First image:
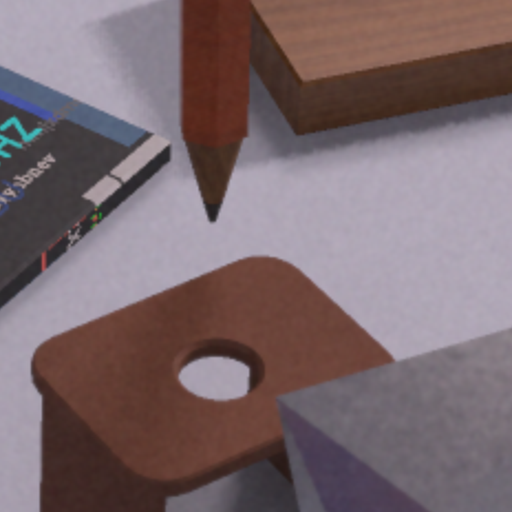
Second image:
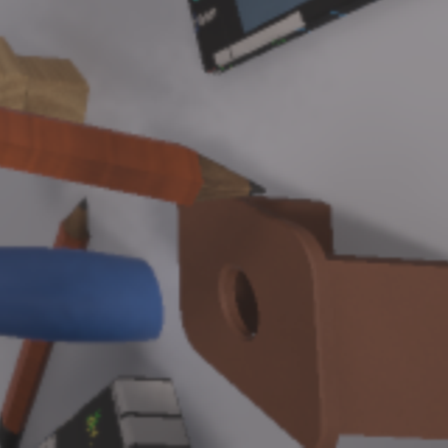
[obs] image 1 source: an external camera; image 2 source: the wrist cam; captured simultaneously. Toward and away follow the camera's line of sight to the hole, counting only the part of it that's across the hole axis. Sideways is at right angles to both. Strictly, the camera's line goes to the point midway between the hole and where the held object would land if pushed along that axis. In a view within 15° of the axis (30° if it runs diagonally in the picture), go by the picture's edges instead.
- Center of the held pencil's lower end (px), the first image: [212, 220]
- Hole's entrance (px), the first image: [219, 368]
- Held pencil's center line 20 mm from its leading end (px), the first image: [214, 81]
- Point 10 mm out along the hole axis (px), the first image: [223, 306]
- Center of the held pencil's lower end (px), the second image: [263, 190]
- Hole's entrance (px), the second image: [237, 301]
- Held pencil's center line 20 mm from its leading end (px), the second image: [145, 166]
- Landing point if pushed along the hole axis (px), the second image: [282, 191]
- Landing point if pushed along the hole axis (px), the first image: [211, 240]

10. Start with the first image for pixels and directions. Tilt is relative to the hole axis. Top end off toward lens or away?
away

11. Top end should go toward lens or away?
toward

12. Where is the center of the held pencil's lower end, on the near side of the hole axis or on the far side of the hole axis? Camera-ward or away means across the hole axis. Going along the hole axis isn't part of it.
Far side

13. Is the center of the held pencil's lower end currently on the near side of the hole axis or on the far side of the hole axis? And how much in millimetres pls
25 mm to the far side

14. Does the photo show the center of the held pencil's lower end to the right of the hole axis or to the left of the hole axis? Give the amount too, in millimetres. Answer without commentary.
2 mm left

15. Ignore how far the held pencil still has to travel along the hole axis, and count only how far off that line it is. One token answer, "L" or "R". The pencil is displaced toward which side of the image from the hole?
L

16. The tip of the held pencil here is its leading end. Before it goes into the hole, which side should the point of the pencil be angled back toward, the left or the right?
It should be angled back toward the left.

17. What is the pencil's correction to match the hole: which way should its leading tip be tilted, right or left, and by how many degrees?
Left, 3 degrees

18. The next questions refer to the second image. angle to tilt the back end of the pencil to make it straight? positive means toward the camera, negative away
-4°

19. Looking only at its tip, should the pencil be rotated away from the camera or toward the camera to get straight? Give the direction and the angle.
Toward the camera, 4°
